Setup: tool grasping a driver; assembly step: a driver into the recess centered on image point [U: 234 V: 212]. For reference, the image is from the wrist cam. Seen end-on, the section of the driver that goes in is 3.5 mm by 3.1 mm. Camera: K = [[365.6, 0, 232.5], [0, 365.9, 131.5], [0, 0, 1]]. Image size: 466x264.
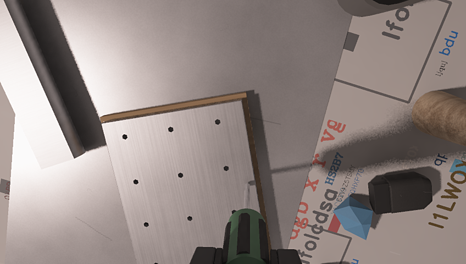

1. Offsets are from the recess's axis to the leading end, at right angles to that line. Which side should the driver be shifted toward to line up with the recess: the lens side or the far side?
the far side

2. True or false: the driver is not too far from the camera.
True

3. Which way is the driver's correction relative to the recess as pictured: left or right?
Left

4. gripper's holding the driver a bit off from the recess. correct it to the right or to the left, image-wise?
to the left
